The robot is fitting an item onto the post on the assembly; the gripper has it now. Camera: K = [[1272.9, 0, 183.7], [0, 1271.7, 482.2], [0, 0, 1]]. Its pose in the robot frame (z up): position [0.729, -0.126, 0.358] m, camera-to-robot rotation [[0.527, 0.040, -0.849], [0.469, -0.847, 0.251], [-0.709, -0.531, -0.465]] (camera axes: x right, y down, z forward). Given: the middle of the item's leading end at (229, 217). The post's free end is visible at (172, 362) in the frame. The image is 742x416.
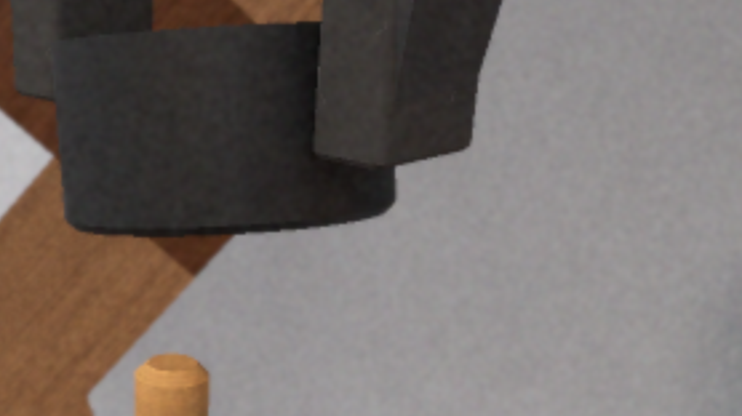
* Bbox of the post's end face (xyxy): [147, 353, 197, 371]
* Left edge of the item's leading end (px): (66, 226)
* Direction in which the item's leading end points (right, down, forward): [0.06, 0.95, 0.30]
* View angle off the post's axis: 69°
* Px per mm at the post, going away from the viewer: 3.7
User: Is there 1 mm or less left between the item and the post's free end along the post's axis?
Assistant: No
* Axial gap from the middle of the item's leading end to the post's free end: 15 mm
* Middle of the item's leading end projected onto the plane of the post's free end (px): (224, 367)
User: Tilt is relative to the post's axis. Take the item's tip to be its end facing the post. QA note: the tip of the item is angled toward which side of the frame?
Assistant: Right
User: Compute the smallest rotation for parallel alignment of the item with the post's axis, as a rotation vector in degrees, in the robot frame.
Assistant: [1, 7, -7]
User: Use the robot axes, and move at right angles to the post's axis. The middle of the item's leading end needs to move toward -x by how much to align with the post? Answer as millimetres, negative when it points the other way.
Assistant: 4
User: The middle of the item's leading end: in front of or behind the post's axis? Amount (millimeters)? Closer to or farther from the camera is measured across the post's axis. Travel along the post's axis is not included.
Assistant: 1 mm in front
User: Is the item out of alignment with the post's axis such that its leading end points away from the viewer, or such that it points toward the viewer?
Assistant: Toward
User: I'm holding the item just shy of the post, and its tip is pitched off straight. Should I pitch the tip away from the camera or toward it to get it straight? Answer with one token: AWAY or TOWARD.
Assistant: AWAY
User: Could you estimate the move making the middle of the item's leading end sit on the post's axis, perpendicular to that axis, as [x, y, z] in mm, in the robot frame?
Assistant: [-3.6, -1.5, 3.4]
